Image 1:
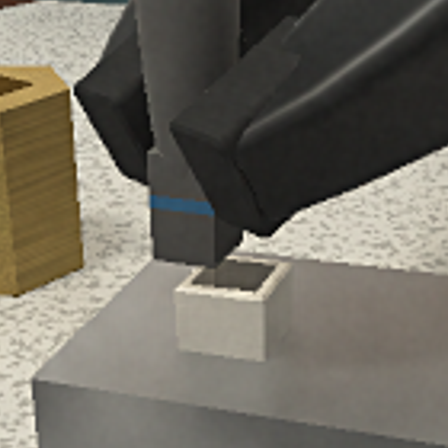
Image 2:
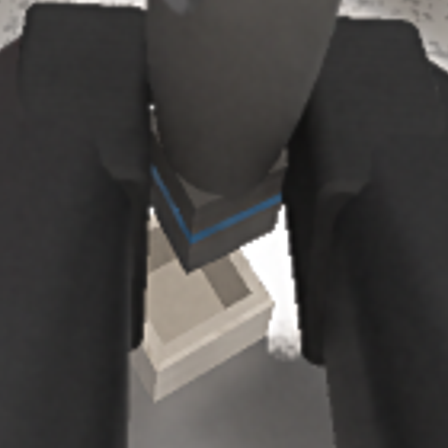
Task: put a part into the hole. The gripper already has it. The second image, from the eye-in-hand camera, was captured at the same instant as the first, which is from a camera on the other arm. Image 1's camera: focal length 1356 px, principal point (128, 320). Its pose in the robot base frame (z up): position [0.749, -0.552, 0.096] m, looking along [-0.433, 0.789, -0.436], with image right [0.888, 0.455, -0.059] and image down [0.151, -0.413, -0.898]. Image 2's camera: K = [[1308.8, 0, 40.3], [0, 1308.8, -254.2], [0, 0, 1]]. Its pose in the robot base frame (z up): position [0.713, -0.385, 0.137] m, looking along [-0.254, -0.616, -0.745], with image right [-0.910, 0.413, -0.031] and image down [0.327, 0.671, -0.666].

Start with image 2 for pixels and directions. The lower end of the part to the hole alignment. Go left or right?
left

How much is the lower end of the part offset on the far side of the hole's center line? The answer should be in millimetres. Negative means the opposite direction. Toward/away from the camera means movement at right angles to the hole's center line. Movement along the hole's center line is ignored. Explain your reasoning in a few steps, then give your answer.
Image 2: tip at (205, 209), hole at (180, 272)
Image 1: tip at (198, 252), hole at (234, 274)
Let g be the gap along the axis, d the offset away from image 2's camera, and s the offset to the right in image 2
s ≈ 1.3 mm
In image 2 it looks 5.0 mm out along the axis: 0.35 g + 0.94 d - 0.02 s = 5.0
In image 1 it looks 2.7 mm out along the axis: 0.91 g - 0.2 d + 0.36 s = 2.7
Solving: g = 3.4 mm, d = 4.1 mm
Answer: 4.1

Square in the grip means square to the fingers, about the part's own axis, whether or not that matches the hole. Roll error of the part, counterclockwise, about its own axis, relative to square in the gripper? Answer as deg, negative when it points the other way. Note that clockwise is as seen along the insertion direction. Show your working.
Across its tip, its midline runs from (163, 229) to (246, 190)
Square in the fingers, that would run from (158, 206) to (253, 212)
So it's rolled about 29° counterclockwise
Answer: 29
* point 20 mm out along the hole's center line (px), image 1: (230, 112)
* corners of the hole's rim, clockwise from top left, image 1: (214, 257), (278, 264), (256, 292), (189, 284)
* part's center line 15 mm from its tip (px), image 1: (193, 130)
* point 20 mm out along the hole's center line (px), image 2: (194, 166)
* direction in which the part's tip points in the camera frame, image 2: [0.03, 0.67, 0.75]
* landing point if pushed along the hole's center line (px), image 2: (203, 226)
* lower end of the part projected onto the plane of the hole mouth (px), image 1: (199, 278)
